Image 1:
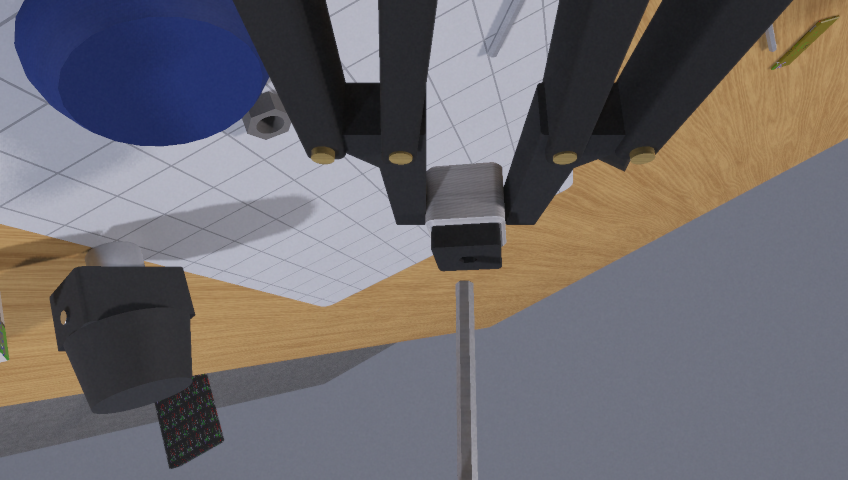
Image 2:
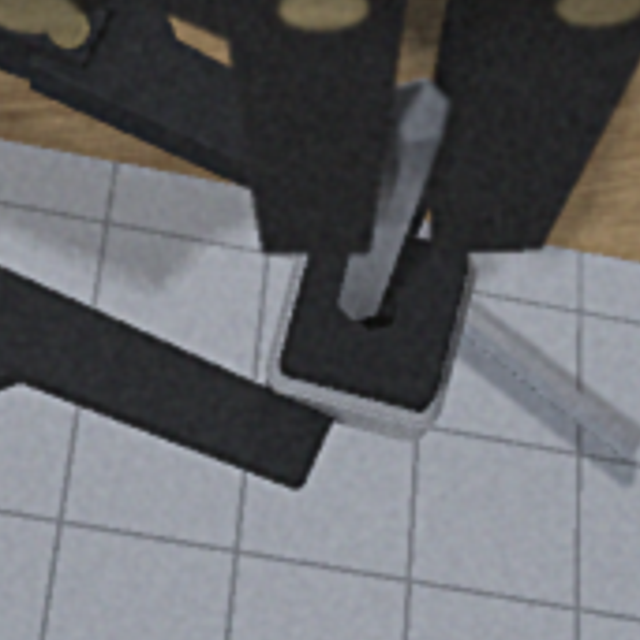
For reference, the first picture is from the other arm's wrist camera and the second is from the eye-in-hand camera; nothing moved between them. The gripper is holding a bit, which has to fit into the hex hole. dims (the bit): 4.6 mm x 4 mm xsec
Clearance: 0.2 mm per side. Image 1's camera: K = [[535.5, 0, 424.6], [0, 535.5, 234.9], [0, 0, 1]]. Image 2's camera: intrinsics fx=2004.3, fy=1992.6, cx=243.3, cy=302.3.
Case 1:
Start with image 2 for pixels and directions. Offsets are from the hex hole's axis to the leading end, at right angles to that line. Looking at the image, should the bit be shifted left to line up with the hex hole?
No
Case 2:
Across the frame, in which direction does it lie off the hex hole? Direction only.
left
